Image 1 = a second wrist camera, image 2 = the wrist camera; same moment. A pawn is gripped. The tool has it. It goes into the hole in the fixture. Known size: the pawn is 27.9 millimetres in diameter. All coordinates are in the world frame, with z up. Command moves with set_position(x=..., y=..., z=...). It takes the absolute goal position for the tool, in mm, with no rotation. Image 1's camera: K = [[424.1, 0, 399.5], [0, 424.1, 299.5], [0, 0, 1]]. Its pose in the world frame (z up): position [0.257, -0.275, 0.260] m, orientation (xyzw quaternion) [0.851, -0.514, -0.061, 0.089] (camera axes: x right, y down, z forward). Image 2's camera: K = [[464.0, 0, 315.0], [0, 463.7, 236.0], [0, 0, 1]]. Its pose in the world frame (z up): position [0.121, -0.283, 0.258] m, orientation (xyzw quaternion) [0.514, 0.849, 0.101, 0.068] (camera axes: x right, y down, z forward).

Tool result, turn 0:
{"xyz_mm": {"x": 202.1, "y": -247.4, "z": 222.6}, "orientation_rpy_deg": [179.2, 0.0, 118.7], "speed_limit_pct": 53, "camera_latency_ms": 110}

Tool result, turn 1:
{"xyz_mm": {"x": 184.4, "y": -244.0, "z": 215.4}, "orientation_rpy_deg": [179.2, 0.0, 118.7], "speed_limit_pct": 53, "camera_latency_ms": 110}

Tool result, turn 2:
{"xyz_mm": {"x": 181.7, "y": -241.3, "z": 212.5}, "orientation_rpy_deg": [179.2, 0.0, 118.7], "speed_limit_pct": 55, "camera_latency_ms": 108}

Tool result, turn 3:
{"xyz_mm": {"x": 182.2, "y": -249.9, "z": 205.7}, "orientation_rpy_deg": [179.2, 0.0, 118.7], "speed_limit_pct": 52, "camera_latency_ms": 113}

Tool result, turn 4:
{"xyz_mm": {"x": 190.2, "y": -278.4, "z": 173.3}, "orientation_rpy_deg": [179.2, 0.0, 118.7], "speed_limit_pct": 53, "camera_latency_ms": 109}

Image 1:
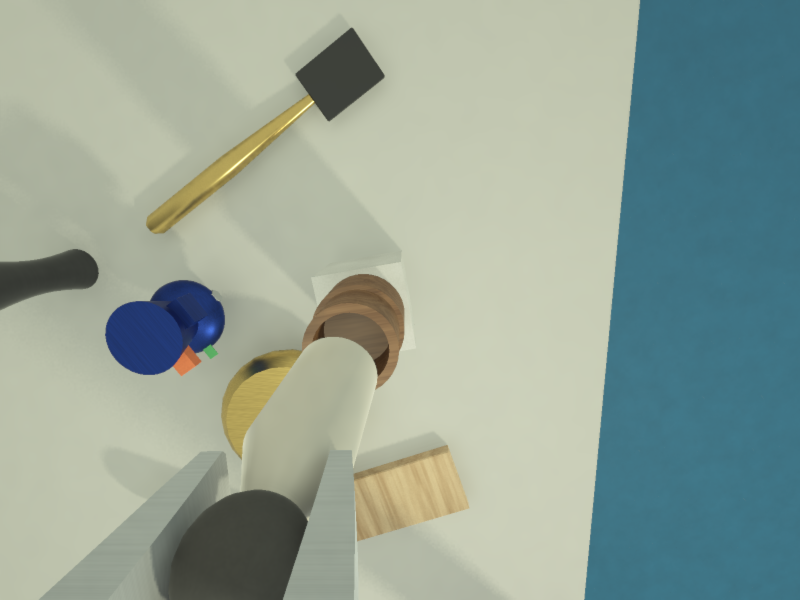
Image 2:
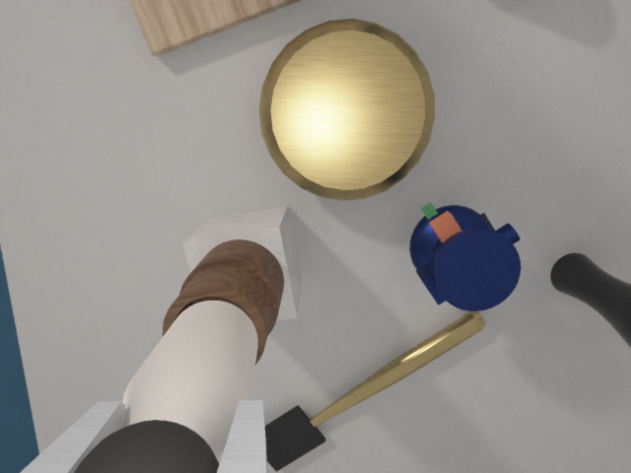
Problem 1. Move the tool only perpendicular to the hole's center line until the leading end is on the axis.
set_position(x=195.0, y=-279.3, z=173.3)
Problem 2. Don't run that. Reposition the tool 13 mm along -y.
set_position(x=190.2, y=-291.4, z=173.3)
